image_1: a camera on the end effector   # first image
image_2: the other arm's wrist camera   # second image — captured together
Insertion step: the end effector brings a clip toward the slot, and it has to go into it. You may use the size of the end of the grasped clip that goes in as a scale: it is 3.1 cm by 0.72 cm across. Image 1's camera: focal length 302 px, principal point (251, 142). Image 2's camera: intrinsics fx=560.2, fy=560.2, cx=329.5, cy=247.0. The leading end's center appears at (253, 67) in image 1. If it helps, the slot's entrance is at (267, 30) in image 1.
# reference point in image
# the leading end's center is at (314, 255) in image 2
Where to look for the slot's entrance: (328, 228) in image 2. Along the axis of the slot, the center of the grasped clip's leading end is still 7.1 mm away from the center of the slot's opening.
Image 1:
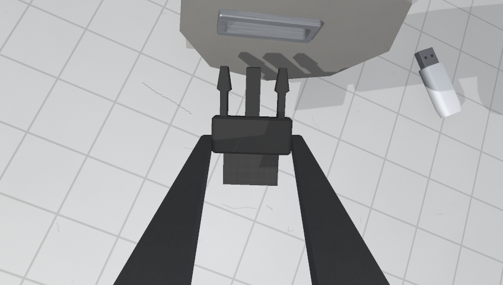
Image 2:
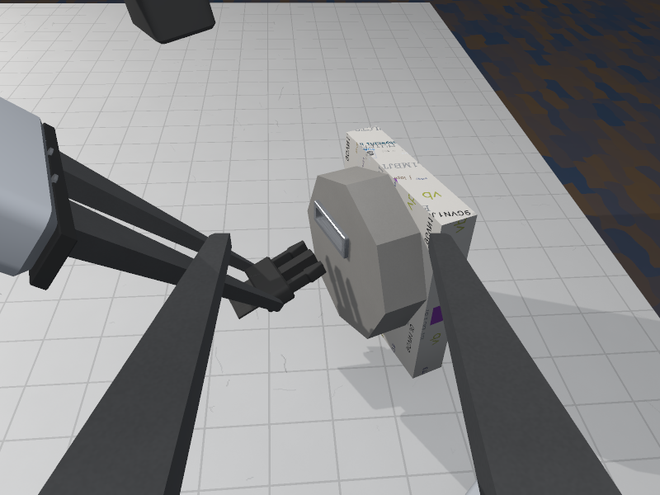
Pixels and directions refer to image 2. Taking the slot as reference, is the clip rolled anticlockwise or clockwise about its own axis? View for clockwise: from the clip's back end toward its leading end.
anticlockwise

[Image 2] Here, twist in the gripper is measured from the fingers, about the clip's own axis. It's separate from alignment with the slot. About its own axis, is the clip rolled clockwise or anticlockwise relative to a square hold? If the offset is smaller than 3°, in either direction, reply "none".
none

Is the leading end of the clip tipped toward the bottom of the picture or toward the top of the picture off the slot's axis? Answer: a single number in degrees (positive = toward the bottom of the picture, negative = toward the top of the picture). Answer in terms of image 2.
-15

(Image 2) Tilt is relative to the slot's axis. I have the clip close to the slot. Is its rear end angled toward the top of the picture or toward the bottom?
Bottom

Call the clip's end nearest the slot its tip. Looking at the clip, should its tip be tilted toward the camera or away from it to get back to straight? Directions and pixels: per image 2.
away

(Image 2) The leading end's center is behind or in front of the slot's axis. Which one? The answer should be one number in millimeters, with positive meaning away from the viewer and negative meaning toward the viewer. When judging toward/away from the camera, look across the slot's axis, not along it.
13.5

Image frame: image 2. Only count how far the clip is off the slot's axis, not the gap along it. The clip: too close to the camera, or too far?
Too far

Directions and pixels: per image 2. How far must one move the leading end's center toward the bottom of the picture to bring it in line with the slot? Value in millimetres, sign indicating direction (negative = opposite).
-11.8
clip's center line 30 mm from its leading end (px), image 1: (251, 136)
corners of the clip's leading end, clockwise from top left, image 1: (220, 65), (287, 67), (285, 69), (222, 67)
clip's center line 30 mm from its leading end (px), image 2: (267, 284)
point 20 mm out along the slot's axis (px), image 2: (293, 238)
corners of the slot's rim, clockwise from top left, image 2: (315, 206), (342, 240), (341, 252), (315, 218)
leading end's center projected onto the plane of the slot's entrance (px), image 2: (326, 252)
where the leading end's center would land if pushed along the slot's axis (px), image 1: (253, 51)
